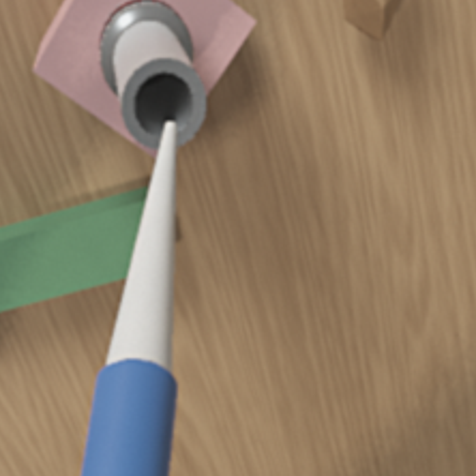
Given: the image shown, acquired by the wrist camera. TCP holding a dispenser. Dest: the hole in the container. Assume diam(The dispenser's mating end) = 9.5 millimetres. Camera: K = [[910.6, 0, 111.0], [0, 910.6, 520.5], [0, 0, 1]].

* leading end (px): (171, 126)
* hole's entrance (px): (163, 105)
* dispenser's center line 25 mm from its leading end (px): (156, 235)
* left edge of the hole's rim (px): (133, 105)
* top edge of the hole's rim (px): (164, 72)
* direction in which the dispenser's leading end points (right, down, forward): [0.12, -0.87, 0.48]
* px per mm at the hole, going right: 5.5

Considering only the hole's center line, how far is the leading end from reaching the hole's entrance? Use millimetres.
Unclear from nearly end-on: probably 10 to 30 mm. A side view would help.
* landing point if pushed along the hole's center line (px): (163, 105)
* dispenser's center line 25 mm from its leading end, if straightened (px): (184, 164)

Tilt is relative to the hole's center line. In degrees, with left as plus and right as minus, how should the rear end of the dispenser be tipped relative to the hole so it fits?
-8°

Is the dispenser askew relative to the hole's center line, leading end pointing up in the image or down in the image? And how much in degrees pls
26° up

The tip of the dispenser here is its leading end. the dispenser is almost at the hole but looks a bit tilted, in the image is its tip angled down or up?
its tip is angled up.
